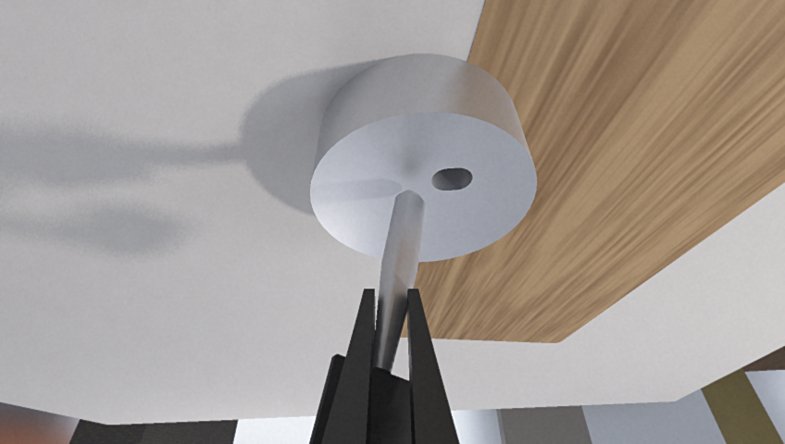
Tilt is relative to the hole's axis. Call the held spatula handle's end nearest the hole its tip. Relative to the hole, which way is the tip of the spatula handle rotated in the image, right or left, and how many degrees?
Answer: Right, 8 degrees
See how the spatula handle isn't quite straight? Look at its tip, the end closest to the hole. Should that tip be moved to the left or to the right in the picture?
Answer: Left
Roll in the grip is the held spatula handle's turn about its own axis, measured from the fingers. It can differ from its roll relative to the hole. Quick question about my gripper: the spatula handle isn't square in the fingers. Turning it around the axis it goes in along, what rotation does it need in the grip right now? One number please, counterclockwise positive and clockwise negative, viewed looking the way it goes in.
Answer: 31°
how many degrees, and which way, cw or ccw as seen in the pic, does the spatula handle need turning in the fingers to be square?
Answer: 31° ccw
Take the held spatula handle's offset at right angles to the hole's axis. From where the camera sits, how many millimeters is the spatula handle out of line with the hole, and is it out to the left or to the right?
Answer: 17.0 mm, to the left
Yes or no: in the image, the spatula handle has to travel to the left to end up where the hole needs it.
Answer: No
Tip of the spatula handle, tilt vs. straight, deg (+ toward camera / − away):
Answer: -6°
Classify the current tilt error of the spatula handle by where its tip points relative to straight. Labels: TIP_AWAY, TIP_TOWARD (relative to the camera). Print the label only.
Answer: TIP_AWAY
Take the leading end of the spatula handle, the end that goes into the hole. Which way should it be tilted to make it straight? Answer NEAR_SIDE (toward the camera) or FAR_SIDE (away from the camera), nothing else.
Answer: NEAR_SIDE
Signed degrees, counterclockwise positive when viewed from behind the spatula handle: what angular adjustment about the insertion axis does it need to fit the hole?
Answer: +35
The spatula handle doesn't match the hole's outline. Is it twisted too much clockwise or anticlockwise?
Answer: clockwise
